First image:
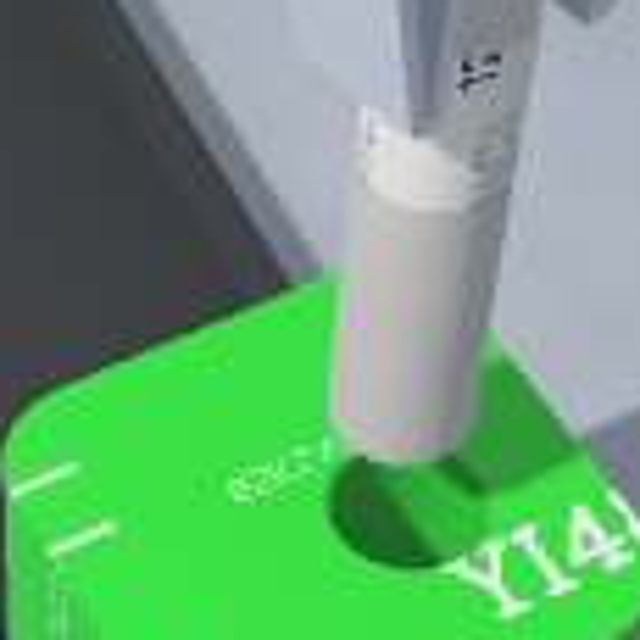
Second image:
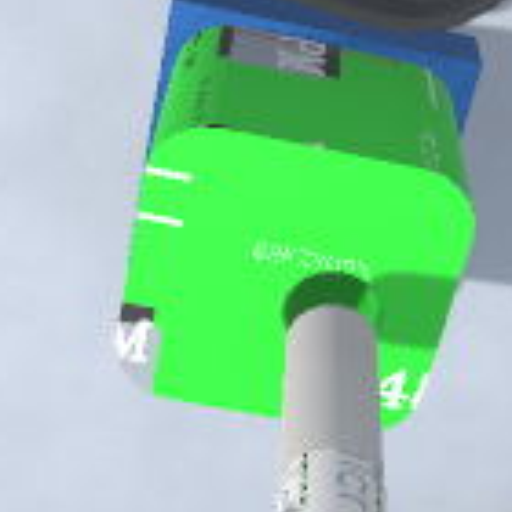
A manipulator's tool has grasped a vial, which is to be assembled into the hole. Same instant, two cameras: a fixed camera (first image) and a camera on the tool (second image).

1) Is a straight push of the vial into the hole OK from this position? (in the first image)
No. Shift the vial 1.9 mm to the right and 1.5 mm toward the viewer. Then slide it straight in.
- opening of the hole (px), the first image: [410, 502]
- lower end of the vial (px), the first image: [400, 413]
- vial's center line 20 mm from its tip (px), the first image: [420, 259]
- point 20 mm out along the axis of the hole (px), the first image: [430, 357]
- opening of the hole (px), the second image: [332, 314]
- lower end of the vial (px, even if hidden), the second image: [331, 339]
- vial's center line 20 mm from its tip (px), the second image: [331, 426]
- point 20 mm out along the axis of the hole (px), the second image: [332, 393]
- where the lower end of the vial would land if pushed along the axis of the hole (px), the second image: [332, 300]
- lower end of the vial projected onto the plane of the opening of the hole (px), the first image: [390, 486]
